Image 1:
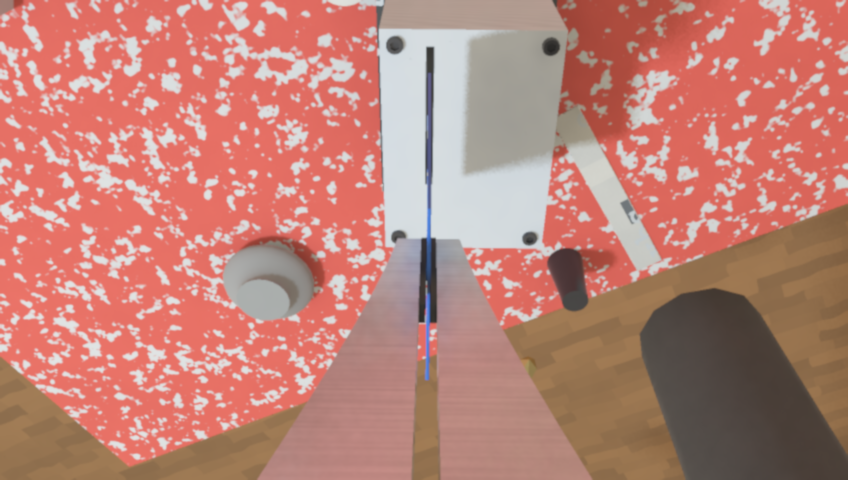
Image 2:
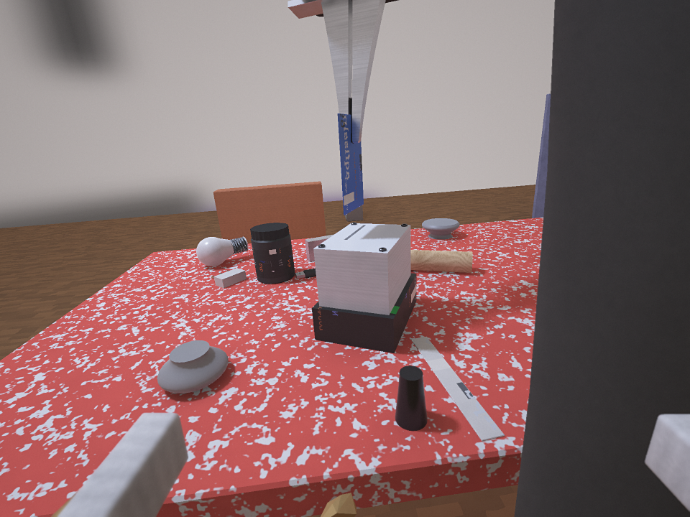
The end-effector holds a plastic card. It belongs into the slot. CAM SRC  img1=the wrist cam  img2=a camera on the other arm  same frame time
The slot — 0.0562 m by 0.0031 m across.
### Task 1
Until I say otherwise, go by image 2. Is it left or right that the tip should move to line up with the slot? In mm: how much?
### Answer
Right, 0.1 mm

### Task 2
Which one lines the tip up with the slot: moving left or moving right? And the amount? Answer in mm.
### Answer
Right, 0.1 mm
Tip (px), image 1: (428, 146)
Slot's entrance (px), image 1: (429, 119)
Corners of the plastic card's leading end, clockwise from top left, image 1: (428, 76), (430, 76), (429, 209), (426, 209)
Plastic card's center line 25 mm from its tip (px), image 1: (428, 181)
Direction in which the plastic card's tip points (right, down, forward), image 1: [0.01, -0.56, 0.83]
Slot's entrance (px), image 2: (355, 231)
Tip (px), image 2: (354, 209)
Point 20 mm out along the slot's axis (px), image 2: (354, 212)
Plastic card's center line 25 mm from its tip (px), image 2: (353, 183)
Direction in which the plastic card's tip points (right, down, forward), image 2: [0.06, 0.94, 0.33]
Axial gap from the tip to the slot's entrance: 22.8 mm
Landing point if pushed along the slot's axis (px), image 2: (355, 231)
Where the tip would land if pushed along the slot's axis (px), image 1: (429, 120)

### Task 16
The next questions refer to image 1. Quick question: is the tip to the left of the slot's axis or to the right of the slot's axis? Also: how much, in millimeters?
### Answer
Left, 0.1 mm
